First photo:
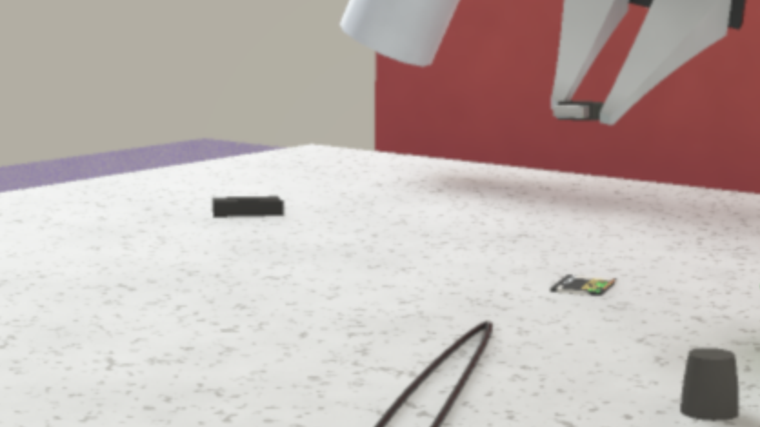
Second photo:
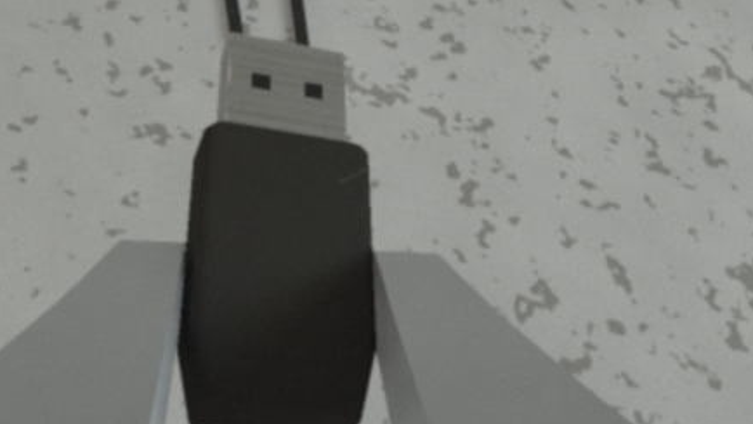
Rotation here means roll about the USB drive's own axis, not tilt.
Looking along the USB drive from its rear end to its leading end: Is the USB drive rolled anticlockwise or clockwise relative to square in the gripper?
clockwise
